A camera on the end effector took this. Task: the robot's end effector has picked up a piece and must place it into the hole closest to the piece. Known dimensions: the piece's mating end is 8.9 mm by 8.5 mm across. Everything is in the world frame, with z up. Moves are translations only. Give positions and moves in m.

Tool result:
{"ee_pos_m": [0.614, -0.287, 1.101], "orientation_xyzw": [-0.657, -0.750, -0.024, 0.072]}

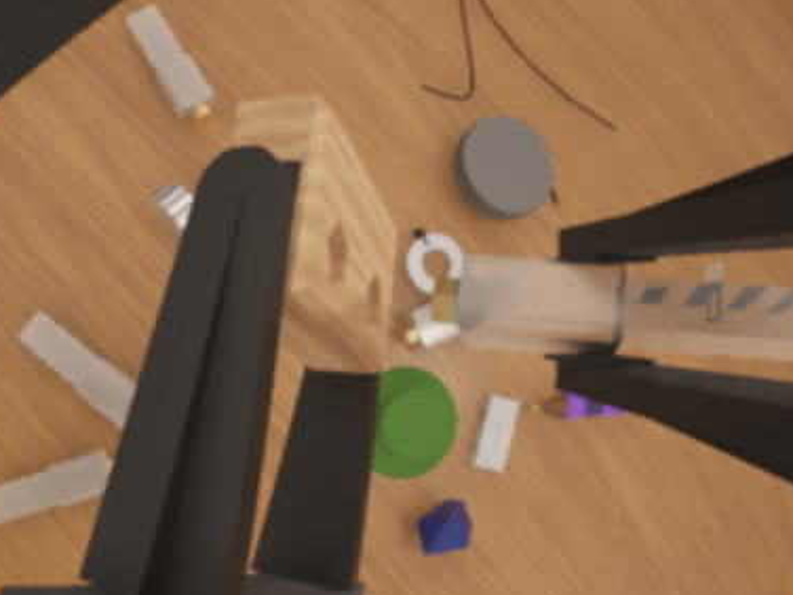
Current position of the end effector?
[0.614, -0.287, 1.101]
